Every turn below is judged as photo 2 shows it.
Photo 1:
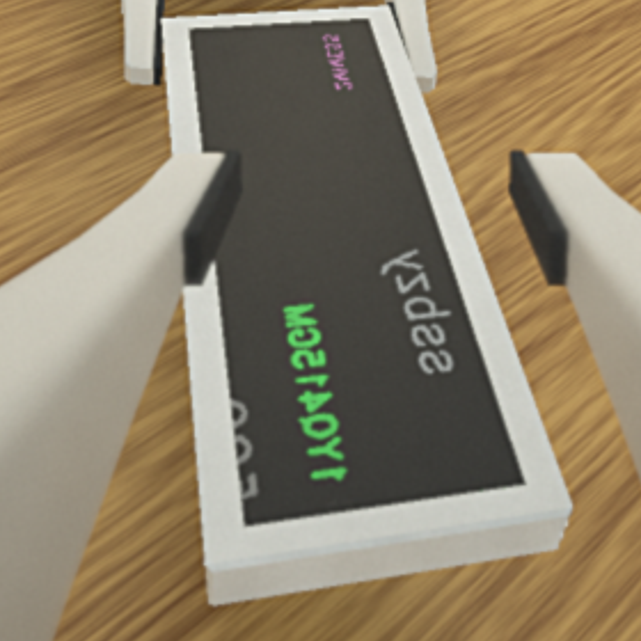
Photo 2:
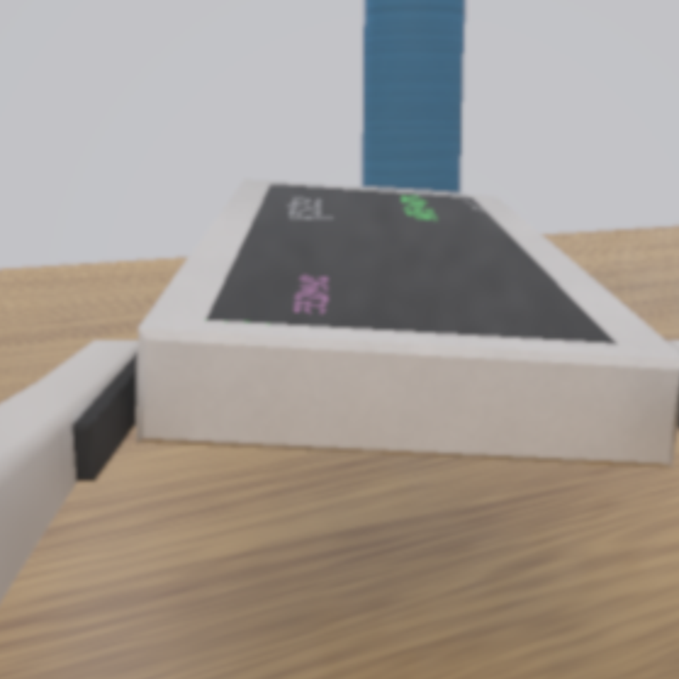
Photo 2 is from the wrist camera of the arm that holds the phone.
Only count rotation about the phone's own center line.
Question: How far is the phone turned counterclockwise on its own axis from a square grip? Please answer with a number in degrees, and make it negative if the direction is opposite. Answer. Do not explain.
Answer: -4.3
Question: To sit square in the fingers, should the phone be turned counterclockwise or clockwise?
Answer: counterclockwise
